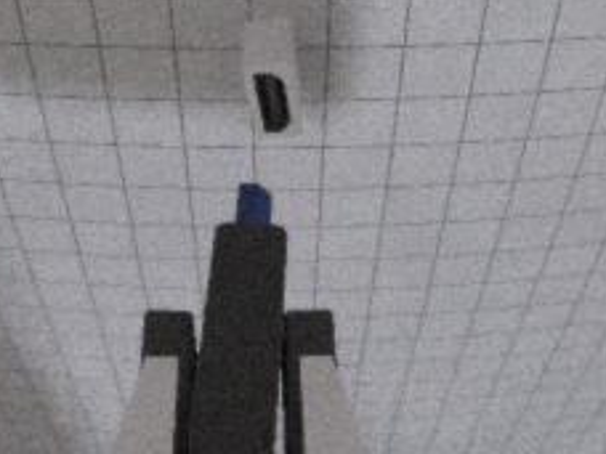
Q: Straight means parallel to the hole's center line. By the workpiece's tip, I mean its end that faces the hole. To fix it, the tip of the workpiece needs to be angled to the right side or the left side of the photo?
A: It needs to be angled to the left side.
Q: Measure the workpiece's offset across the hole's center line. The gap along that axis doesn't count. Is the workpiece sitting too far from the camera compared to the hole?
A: No
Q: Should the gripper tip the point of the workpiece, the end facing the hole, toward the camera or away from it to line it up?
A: Toward the camera
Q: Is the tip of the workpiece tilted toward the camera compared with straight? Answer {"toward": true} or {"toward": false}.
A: {"toward": false}
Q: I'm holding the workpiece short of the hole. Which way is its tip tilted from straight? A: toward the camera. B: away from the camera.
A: B
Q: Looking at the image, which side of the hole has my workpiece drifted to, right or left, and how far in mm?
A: Left, 2 mm
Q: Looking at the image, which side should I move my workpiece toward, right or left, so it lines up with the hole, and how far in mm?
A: Right, 2 mm
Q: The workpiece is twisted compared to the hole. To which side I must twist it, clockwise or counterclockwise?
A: Counterclockwise
